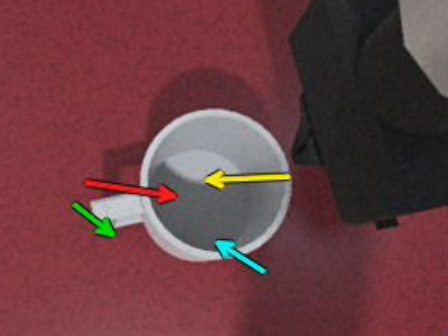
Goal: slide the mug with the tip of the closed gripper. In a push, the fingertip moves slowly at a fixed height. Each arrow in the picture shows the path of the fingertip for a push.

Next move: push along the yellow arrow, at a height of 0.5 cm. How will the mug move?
It slides, and turns counterclockwise by about 10° (seen from above).
